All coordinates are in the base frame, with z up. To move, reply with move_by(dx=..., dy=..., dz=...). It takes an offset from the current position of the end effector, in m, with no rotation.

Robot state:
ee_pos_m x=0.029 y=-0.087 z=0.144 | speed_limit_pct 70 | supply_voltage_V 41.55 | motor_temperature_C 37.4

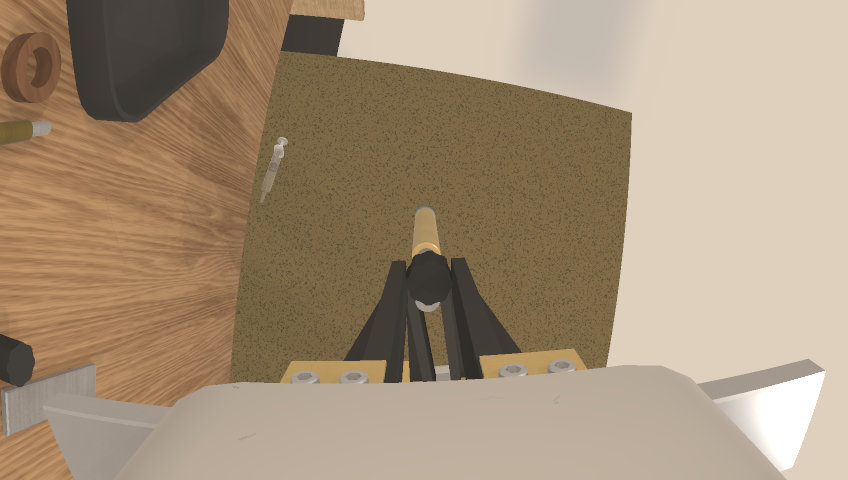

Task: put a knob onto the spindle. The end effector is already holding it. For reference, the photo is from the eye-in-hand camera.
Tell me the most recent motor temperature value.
37.4 C
